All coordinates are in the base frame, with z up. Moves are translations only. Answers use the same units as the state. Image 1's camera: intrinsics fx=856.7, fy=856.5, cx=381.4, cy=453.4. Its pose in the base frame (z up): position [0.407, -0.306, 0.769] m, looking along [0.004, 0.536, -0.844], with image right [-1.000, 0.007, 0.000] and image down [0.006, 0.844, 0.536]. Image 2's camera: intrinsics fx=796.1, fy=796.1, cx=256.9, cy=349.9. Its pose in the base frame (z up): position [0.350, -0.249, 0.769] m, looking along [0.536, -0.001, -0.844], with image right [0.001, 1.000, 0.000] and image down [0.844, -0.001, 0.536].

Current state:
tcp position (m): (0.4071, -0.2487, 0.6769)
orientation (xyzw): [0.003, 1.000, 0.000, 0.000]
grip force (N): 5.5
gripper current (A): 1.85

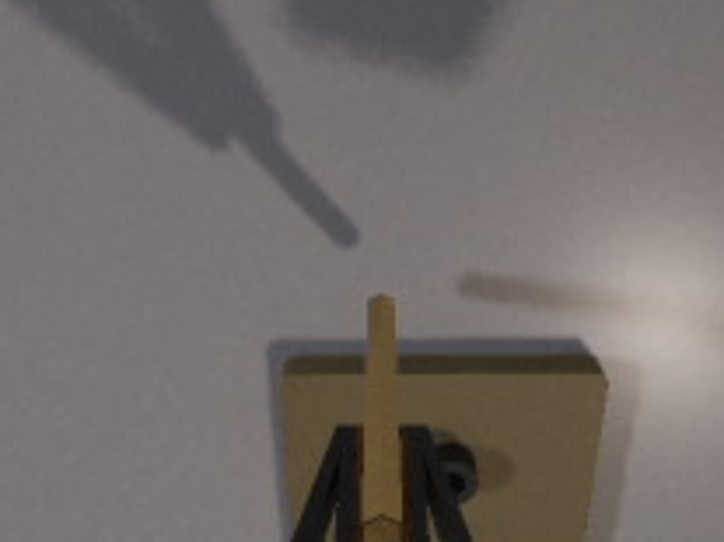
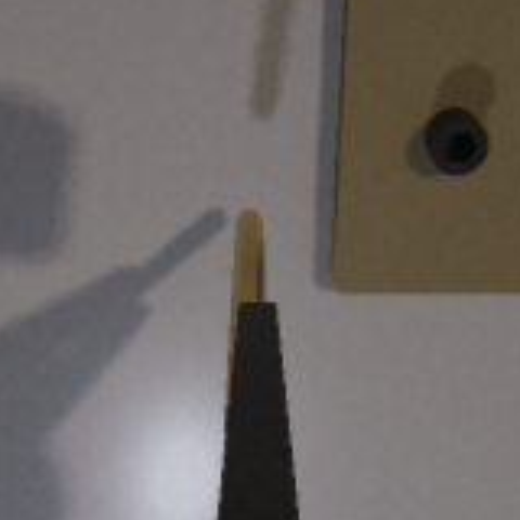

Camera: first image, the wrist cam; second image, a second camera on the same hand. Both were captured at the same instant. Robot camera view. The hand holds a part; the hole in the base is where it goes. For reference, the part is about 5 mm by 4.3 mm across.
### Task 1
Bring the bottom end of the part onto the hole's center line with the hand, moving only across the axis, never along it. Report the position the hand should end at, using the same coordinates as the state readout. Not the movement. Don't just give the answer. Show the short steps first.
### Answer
Now at (0.4071, -0.2487, 0.6769)
Move by (-0.0132, 0.0361, 0.0000)
x: 0.4071 - 0.0132 = 0.3939
y: -0.2487 + 0.0361 = -0.2126
z: 0.6769 + 0.0000 = 0.6769
=> (0.3939, -0.2126, 0.6769)
